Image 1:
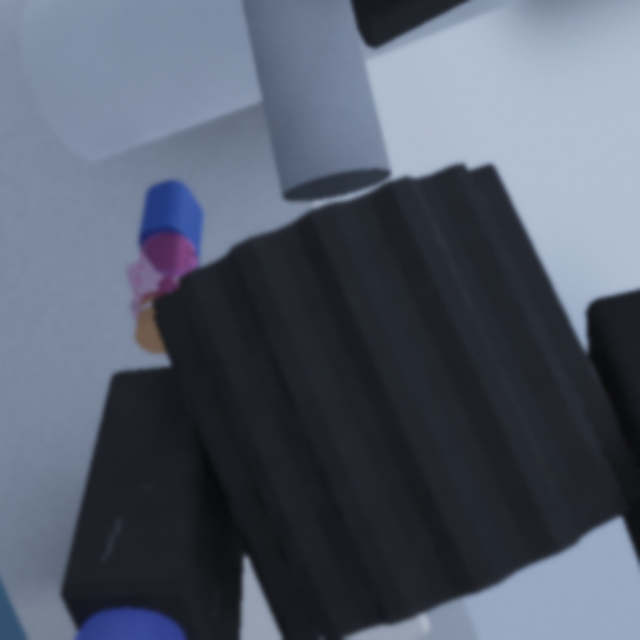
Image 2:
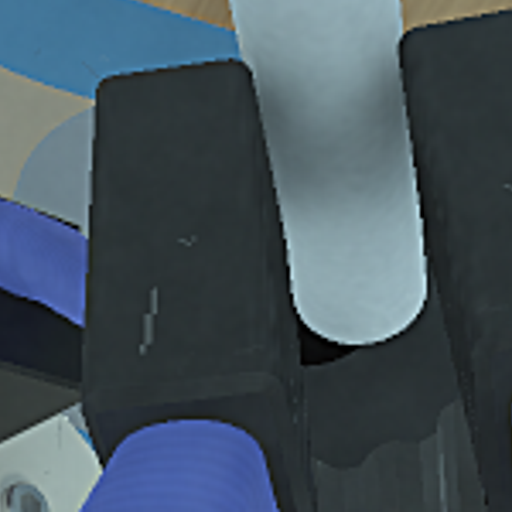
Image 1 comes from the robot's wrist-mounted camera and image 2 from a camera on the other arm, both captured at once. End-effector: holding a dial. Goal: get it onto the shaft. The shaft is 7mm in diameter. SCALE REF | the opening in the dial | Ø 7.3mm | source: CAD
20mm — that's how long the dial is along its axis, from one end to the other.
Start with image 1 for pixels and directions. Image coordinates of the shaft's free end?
(337, 185)

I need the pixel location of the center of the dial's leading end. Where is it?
(328, 249)

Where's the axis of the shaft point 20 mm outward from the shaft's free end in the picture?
(410, 501)

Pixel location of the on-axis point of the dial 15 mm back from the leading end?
(430, 484)

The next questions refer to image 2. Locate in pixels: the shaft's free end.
(359, 288)

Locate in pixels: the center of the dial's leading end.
(310, 316)

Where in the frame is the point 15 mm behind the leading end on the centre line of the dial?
(332, 464)

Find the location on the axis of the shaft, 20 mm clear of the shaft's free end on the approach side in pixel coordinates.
(383, 442)

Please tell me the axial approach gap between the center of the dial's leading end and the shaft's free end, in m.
0.004

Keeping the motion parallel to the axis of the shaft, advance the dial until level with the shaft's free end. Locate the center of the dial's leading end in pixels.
(302, 278)

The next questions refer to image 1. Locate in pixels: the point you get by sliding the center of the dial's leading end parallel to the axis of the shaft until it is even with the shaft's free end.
(312, 181)

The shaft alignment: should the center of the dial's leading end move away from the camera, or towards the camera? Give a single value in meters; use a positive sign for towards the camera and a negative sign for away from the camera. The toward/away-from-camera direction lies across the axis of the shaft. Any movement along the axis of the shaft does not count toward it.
-0.003

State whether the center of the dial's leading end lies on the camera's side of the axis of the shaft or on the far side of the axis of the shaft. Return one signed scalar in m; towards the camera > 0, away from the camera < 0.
+0.003

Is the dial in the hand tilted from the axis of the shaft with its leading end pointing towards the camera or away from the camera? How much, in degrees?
2° away

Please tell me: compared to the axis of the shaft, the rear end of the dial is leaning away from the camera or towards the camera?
Towards

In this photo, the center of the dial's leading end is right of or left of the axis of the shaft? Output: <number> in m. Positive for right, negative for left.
-0.001

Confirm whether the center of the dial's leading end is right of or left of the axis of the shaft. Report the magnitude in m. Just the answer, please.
0.001 m left

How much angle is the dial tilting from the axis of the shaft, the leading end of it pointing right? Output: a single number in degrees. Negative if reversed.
-10

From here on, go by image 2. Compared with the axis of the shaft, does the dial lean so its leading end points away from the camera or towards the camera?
Away

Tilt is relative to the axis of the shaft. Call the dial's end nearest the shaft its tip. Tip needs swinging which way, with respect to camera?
Toward the camera.
